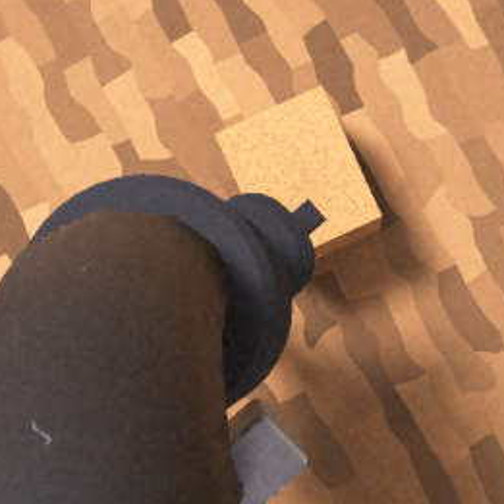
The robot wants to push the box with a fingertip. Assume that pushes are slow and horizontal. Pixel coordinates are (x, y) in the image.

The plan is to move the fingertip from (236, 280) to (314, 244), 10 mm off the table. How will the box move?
It slides, and turns counterclockwise by about 35° (seen from above).
